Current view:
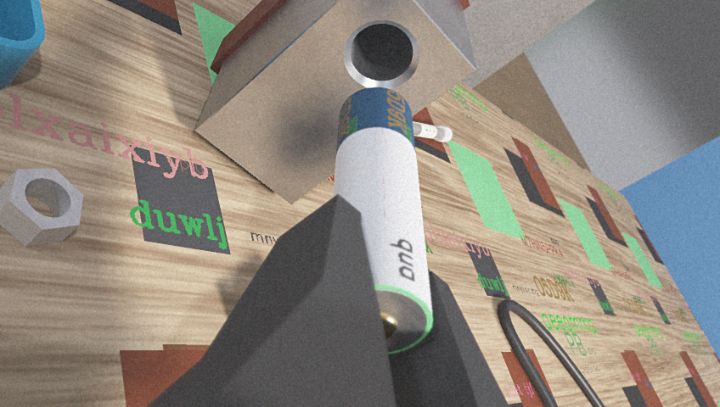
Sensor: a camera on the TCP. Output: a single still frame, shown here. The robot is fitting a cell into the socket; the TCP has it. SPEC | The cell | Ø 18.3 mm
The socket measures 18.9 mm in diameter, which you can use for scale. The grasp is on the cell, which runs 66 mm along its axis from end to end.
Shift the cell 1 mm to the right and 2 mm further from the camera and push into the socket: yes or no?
Yes. It's already straight, so go ahead.
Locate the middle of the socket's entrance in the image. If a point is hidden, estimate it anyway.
(381, 56)
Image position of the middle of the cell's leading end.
(375, 118)
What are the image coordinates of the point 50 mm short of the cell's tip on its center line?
(377, 259)
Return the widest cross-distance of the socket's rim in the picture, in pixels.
63 px
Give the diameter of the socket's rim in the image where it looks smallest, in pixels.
57 px
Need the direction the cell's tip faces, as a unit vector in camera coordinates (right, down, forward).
[0.01, -0.64, 0.77]
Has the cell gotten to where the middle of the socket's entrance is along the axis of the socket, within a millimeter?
No
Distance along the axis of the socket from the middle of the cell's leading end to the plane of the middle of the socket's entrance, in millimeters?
36 mm
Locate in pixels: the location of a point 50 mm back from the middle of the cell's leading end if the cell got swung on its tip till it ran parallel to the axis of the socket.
(372, 264)
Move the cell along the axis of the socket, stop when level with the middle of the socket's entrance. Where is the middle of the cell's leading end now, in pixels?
(377, 51)
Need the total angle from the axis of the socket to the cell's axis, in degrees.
2 deg
